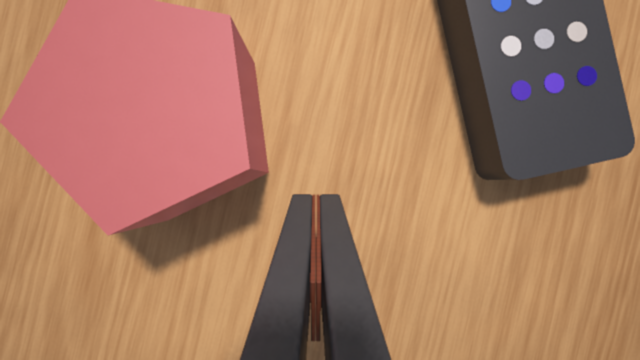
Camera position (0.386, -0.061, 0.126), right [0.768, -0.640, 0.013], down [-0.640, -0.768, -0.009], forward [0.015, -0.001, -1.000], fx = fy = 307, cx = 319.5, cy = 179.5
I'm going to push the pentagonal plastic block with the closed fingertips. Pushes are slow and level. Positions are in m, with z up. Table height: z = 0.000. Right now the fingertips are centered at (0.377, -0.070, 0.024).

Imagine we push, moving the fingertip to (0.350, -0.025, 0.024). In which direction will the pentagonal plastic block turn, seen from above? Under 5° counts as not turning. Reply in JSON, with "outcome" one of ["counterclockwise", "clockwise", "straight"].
{"outcome": "clockwise"}

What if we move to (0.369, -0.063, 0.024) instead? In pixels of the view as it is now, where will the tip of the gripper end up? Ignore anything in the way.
(282, 222)

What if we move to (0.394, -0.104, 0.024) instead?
(419, 265)
